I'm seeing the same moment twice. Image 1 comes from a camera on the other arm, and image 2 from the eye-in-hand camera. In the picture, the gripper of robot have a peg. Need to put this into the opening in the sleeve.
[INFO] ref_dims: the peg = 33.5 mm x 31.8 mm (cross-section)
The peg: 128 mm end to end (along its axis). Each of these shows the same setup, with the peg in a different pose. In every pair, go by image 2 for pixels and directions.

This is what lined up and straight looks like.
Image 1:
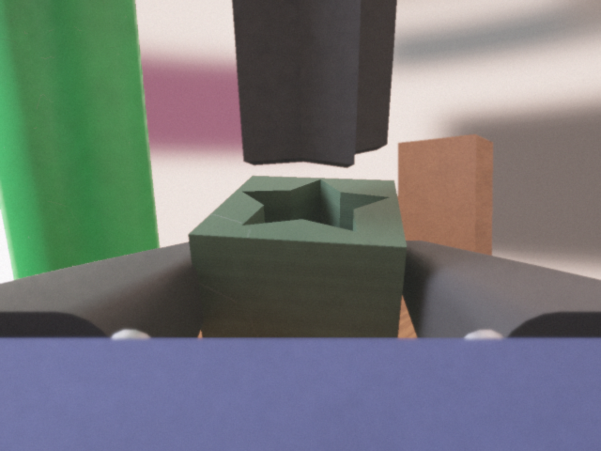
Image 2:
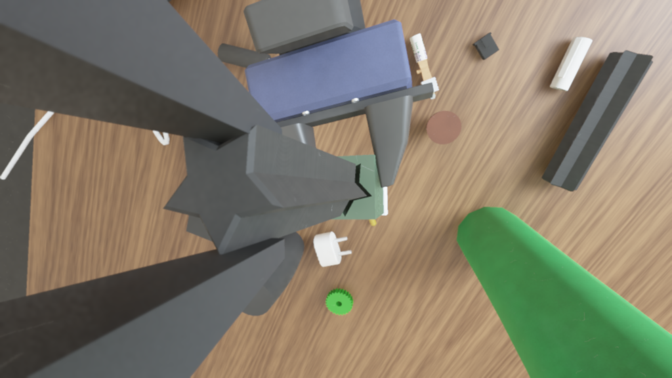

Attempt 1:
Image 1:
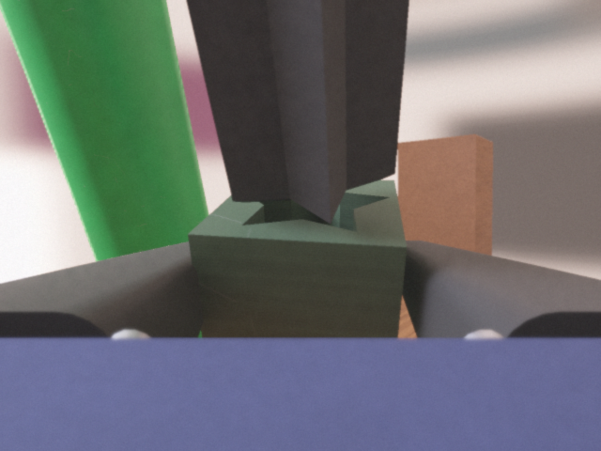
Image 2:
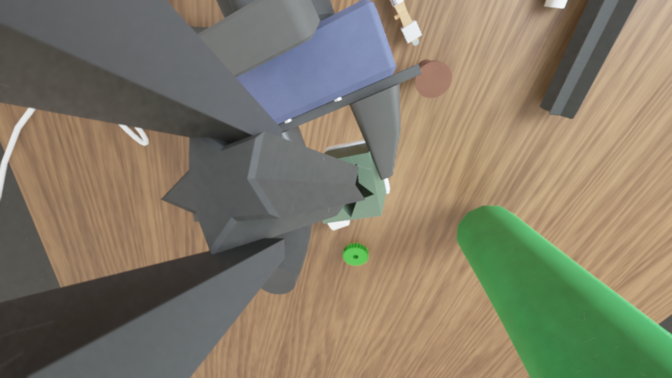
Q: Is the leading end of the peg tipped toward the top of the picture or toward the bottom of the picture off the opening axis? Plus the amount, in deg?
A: Down, 16°
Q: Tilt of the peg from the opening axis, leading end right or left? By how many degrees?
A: Right, 3°
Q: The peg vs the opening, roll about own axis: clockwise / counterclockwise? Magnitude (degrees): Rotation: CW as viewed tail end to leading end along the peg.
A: Clockwise, 16°
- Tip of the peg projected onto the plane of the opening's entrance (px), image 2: x=342, y=184
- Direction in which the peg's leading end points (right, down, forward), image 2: [0.25, -0.01, 0.97]

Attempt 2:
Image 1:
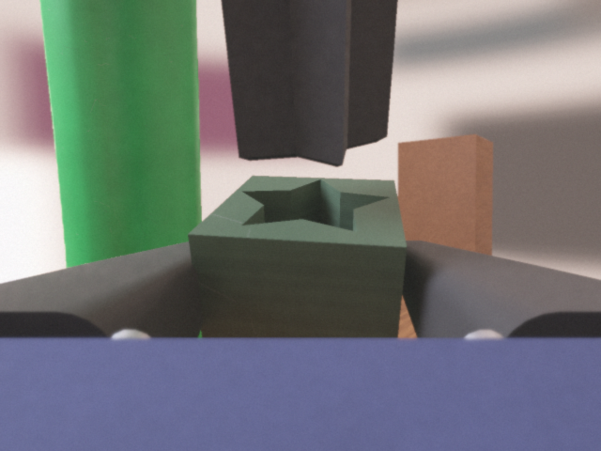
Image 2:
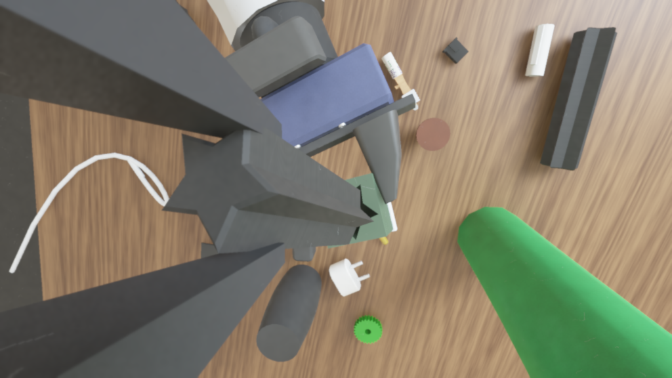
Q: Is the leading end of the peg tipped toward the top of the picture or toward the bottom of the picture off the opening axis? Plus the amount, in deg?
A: Down, 6°
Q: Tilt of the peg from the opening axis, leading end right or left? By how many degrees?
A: Right, 2°
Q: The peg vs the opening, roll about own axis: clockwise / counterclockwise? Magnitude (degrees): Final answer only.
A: Clockwise, 6°
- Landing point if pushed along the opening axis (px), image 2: x=351, y=214
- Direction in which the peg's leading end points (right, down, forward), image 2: [0.29, 0.14, 0.95]

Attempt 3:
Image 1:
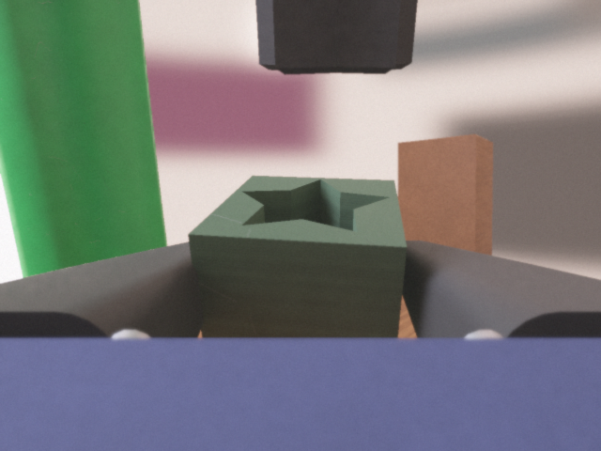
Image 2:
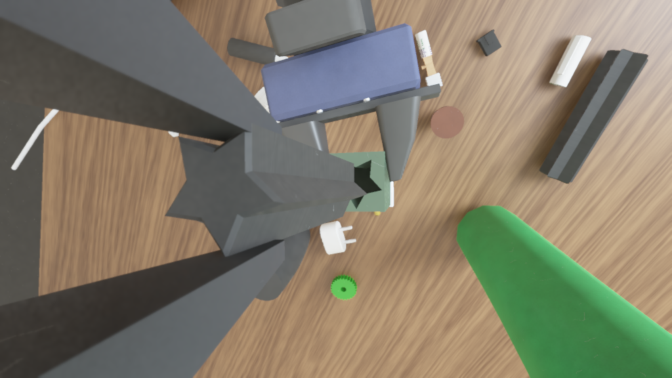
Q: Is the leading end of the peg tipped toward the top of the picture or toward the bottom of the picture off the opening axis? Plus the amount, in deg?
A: Down, 2°
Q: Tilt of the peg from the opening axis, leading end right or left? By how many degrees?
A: 0°
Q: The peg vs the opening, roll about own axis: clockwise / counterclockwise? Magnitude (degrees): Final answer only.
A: Counterclockwise, 6°
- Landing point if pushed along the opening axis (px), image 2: x=349, y=186
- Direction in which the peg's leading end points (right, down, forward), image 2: [0.25, -0.01, 0.97]
